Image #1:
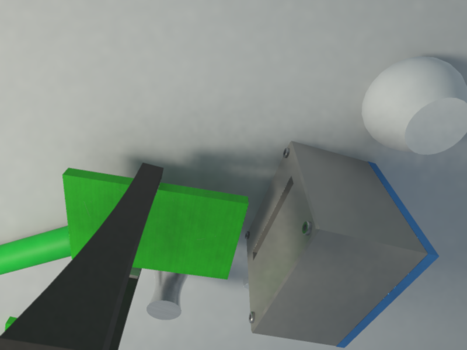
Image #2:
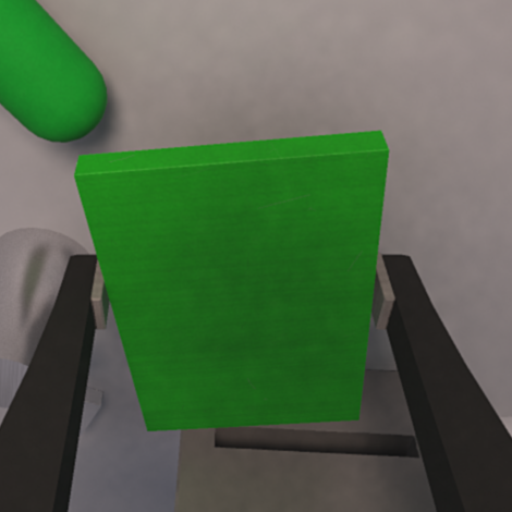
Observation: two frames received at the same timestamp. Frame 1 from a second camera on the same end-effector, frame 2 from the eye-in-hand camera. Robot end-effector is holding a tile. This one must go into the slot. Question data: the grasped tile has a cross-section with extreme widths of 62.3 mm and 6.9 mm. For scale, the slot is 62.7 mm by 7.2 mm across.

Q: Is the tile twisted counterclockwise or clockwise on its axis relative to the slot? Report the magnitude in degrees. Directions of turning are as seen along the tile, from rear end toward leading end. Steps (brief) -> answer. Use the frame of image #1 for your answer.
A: Across its leading end, its midline runs from [227, 275] to [248, 200]
Matched to the slot, that would run from [227, 273] to [248, 202]
So it's rolled about 3° counterclockwise
=> Counterclockwise, 3 deg
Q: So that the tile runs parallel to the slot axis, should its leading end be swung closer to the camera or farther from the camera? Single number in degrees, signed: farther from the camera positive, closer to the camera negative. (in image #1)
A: 5
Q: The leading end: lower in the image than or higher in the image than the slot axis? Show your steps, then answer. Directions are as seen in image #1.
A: Leading end at [237, 241], slot at [270, 221]
Gap along the axis ≈ 13.7 mm
Pushed straight in, it lands at [258, 245]
Its miss has a component of 26.0 px down in the image
Scale that way ≈ 1.71 px/mm
Offset = 26.0 / 1.71 = 15.2 mm
=> Lower
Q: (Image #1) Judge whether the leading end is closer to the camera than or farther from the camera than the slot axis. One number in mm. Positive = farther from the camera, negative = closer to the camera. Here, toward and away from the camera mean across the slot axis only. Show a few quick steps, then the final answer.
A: Image #1: leading end at [237, 241], slot at [270, 221]
Image #2: leading end at [251, 415], slot at [315, 441]
Let g be the gap along the axis, d the offset away from image #1's camera, and s the offset downward in image #1
s ≈ 15.2 mm
In image #1 it looks 17.2 mm out along the axis: 0.95 g + 0.32 d - 0.01 s = 17.2
In image #2 it looks -19.6 mm across the axis (right is positive): -0.87 d - 0.49 s = -19.6
Solving: g = 13.6 mm, d = 14.0 mm
=> 14.0
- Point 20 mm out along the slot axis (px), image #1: [237, 214]
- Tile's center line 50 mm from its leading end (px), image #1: [153, 228]
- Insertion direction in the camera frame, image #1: [0.96, 0.24, 0.17]
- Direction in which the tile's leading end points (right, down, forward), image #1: [0.98, 0.16, 0.10]
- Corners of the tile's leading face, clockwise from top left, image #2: [148, 411], [354, 399], [359, 420], [147, 431]
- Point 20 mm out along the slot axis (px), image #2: [323, 406]
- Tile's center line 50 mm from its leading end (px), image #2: [241, 306]
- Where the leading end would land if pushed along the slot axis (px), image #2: [249, 438]
